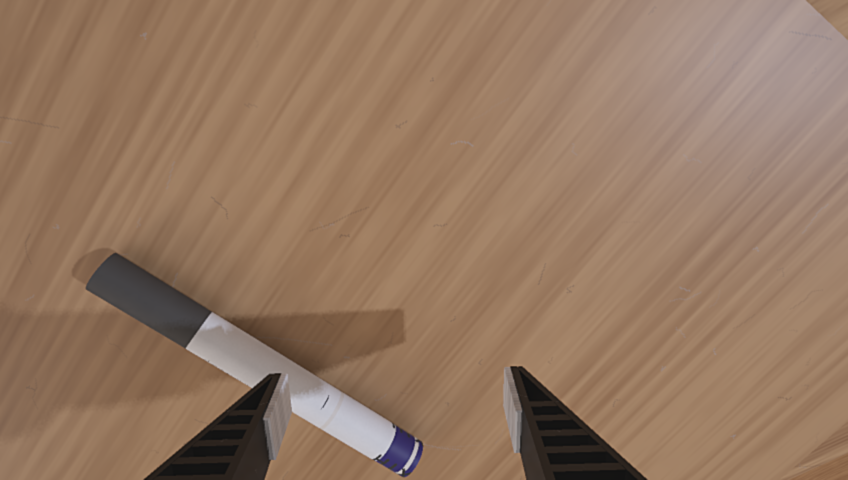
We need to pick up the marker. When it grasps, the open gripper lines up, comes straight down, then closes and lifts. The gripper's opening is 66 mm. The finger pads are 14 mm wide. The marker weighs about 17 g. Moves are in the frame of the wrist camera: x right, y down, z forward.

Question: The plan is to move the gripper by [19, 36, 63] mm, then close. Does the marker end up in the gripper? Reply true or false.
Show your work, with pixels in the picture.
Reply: Open fingertips: [371, 437] and [526, 432]
Their height above the table: 1 mm
Way in: a finger hits the marker at [365, 449].
Answer: false
